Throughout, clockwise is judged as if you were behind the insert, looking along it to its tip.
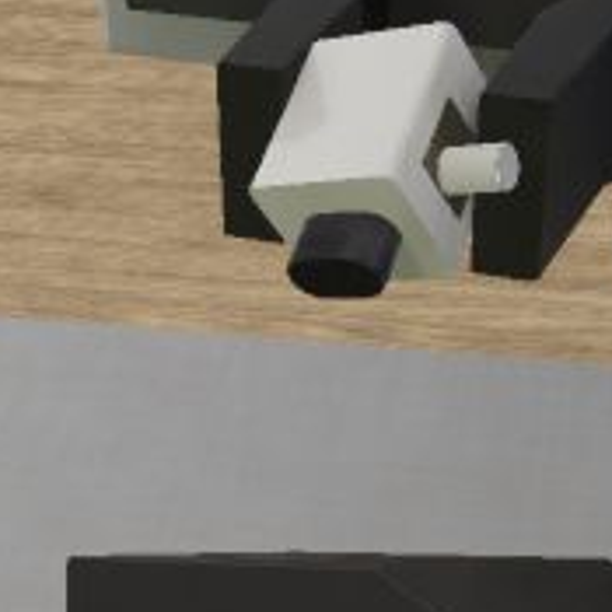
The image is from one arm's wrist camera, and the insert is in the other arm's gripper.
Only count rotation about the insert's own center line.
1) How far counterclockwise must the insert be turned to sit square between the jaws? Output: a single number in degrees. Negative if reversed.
19.5

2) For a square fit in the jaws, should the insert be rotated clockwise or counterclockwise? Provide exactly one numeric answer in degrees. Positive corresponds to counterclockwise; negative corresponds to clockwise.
19.5
